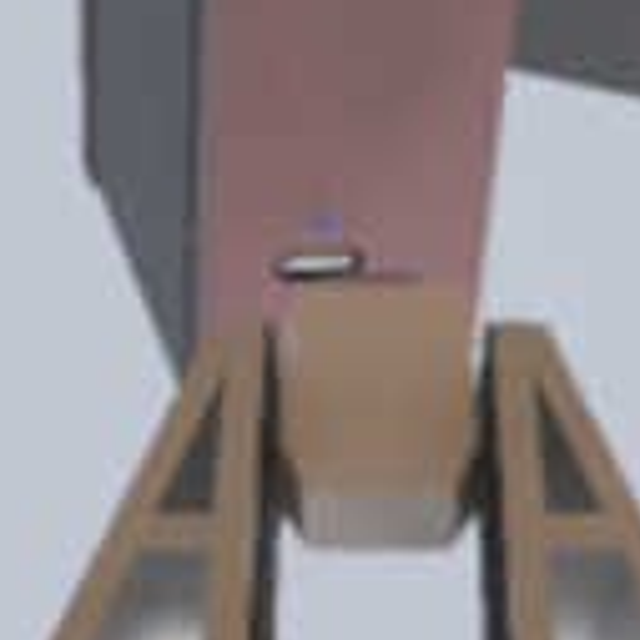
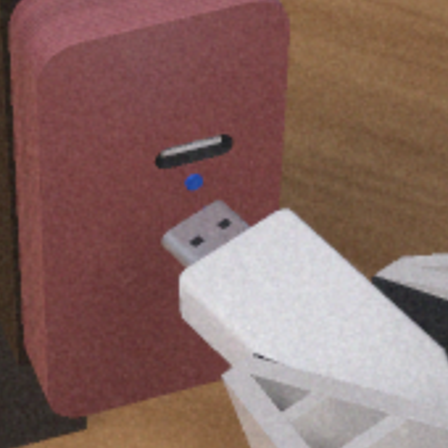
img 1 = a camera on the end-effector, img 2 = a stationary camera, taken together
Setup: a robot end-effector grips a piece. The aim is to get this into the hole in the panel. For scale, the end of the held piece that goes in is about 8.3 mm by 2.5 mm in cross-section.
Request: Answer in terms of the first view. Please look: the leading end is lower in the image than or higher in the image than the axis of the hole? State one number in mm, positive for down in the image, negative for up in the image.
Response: -1

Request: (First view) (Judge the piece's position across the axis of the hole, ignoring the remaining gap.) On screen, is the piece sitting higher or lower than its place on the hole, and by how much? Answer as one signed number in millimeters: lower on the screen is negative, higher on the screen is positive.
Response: +1 mm

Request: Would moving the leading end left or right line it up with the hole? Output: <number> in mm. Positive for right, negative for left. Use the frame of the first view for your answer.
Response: -3

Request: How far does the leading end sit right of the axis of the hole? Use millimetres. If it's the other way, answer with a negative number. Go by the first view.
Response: +3

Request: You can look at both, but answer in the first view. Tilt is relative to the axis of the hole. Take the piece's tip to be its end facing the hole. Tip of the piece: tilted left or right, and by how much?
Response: Right by 18°

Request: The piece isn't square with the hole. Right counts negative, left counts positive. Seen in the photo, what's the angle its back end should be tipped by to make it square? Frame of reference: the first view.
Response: -18°

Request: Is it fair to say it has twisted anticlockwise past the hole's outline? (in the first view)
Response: Yes

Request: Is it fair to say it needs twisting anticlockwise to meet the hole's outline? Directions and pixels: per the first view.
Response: No
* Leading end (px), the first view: (379, 284)
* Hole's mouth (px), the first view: (319, 266)
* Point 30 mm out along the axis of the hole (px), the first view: (426, 421)
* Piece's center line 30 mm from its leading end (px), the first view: (379, 459)
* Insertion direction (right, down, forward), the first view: [-0.31, -0.43, 0.85]
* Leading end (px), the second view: (191, 222)
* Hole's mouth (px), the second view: (194, 152)
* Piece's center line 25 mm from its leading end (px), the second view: (344, 364)
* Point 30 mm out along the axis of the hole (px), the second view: (295, 354)
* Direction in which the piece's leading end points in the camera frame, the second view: [-0.60, -0.64, 0.48]
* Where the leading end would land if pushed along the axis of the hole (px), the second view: (165, 169)
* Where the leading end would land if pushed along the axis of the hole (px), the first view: (352, 249)

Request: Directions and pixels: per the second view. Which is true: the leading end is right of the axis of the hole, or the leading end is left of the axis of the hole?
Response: Left
